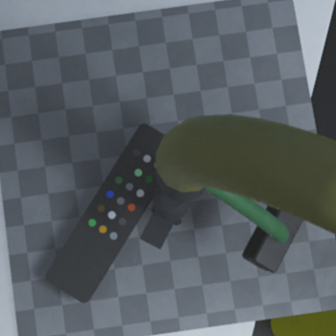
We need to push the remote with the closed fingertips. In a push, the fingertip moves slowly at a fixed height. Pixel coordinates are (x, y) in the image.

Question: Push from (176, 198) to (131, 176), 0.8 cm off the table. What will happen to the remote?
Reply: It slides, and turns counterclockwise by about 20° (seen from above).

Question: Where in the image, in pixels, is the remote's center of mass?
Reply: (114, 212)

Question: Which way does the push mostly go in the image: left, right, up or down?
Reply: left
